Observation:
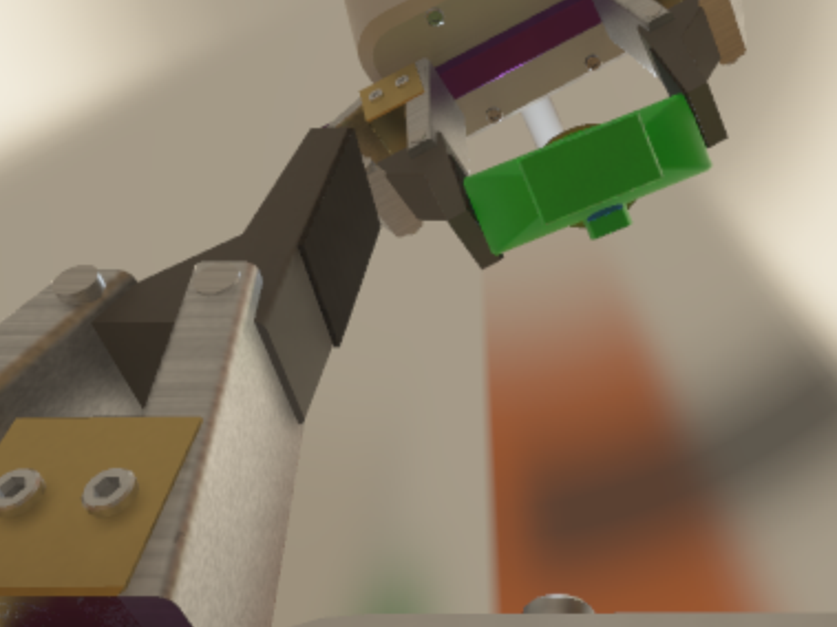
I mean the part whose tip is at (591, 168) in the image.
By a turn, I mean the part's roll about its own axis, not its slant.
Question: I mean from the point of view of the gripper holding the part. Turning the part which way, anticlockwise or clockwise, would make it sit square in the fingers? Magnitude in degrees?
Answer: clockwise, 7°
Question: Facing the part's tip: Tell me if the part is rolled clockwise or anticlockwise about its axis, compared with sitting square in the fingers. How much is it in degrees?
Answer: clockwise, 7°
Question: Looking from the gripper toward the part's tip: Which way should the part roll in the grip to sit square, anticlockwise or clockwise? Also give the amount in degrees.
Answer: clockwise, 7°
